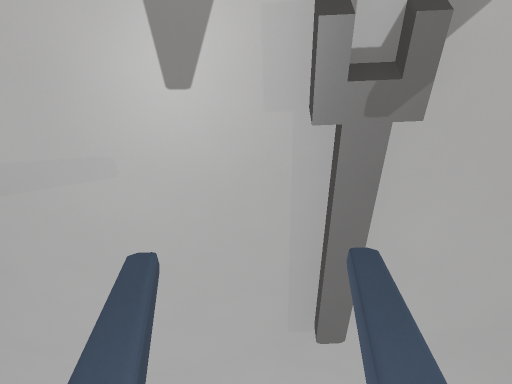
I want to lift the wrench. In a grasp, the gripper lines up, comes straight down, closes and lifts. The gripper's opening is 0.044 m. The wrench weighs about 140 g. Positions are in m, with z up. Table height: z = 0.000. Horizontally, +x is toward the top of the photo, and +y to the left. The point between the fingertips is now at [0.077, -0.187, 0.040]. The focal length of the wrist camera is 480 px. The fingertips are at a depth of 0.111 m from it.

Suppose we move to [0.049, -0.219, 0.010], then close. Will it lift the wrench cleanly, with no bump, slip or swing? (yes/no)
no
